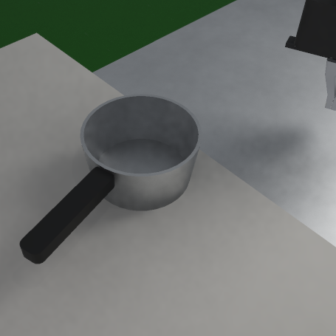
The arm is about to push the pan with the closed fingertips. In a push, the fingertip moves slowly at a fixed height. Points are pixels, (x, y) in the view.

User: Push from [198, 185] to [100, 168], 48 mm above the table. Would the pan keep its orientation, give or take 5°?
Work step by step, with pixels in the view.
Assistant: In the view, it goes mostly left.
The center of mass is at [137, 161]. Projected to the push's height, it's at [136, 144].
The push's line passes below the center of mass.
Pushing left, below the center of mass, turns it clockwise.
Answer: No.
